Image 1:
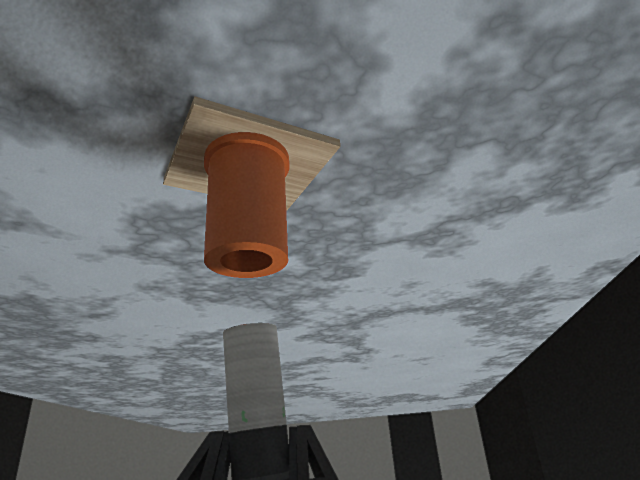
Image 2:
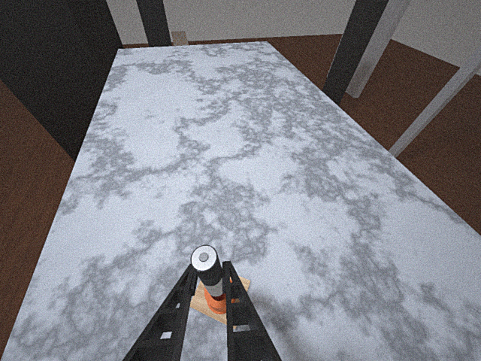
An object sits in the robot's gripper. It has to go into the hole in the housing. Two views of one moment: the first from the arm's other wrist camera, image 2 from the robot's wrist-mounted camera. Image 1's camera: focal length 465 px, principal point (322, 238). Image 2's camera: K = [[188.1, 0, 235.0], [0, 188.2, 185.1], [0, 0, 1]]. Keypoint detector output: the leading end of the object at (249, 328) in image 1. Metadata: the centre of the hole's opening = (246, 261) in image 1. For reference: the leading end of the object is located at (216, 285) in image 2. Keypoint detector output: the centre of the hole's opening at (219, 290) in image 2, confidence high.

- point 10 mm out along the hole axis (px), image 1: (246, 286)
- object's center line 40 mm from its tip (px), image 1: (260, 456)
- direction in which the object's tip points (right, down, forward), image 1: [-0.14, -0.91, 0.38]
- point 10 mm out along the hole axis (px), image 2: (218, 288)
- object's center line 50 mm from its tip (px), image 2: (207, 265)
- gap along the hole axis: 26 mm
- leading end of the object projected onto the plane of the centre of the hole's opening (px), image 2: (218, 290)
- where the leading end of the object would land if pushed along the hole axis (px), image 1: (250, 261)
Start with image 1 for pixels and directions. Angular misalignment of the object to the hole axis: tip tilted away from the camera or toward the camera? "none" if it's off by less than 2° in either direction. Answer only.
toward
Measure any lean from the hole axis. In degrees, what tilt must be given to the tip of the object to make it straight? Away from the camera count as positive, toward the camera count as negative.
+4°
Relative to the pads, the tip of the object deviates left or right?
left
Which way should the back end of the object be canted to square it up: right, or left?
It should be canted left.
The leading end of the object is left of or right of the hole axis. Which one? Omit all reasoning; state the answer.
right
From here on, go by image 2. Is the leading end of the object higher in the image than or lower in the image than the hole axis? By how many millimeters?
0 mm
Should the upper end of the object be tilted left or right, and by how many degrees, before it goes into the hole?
Right, 5 degrees
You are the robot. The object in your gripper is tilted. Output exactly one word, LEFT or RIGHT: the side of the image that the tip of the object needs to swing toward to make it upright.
LEFT
